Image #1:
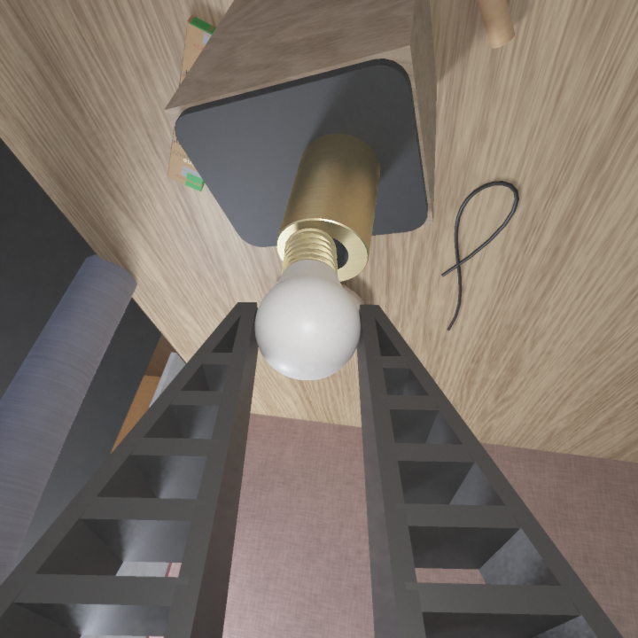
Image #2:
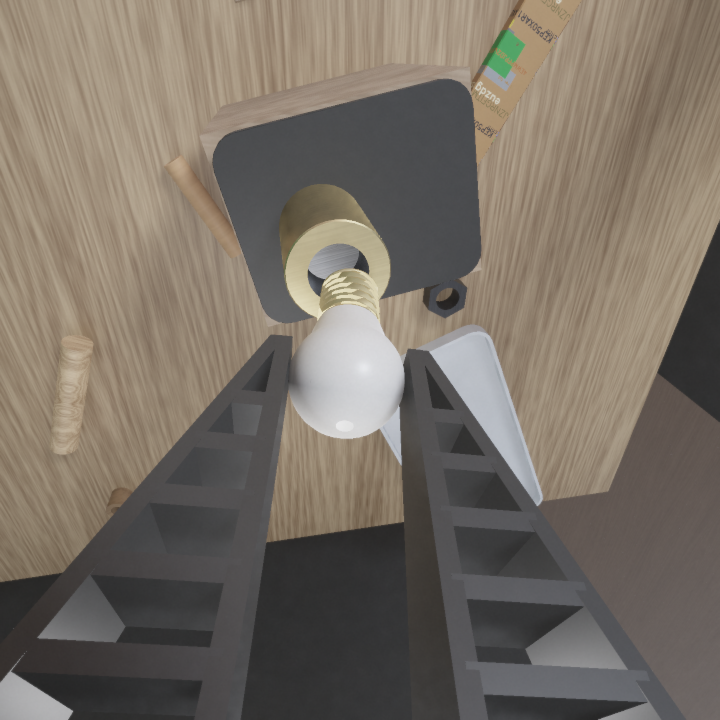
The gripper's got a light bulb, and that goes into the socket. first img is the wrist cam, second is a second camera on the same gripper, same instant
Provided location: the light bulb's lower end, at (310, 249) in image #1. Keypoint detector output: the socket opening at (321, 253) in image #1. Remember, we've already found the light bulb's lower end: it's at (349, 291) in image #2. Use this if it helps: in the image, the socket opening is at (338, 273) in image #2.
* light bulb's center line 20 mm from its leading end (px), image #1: (309, 289)
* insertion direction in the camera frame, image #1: [0.17, -0.83, 0.53]
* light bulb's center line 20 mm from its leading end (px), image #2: (347, 337)
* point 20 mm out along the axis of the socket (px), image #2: (349, 304)
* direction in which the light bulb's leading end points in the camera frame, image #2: [0.02, -0.70, 0.72]
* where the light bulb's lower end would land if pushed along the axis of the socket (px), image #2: (348, 288)
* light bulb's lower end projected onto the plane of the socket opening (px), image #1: (311, 243)
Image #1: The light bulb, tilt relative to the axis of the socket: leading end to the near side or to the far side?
far side
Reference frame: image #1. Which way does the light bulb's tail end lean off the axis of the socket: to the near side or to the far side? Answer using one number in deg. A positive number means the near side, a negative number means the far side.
14.3
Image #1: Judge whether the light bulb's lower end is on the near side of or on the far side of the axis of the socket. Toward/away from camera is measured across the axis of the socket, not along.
near side
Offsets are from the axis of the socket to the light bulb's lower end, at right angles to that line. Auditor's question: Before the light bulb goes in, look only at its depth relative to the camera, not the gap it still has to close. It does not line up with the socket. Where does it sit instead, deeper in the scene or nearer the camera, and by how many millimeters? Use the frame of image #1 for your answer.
Nearer the camera, 4 mm
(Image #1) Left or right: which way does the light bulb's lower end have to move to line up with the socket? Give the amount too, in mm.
right, 4 mm
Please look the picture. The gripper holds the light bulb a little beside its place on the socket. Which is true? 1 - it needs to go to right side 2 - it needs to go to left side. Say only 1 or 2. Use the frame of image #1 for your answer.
1
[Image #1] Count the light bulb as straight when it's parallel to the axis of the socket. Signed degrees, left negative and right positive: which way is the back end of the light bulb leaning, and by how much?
+6.8°
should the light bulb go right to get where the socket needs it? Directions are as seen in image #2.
no
